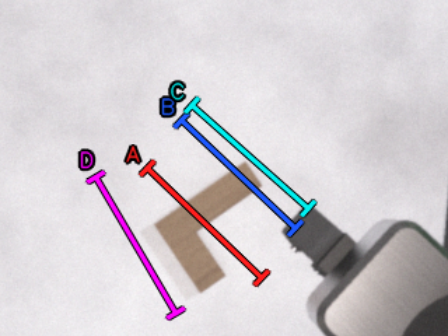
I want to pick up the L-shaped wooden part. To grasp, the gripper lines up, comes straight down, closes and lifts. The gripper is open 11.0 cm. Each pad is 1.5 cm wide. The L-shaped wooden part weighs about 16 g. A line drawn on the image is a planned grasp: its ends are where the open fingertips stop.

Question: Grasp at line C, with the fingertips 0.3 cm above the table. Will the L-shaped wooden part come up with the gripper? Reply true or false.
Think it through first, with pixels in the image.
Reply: Open fingertips: (191, 105) and (308, 208)
Way in: clear.
The fingers overlap it by 0.8 cm from their tips.
They only catch its edge, so the first finger pushes it aside.
Answer: false
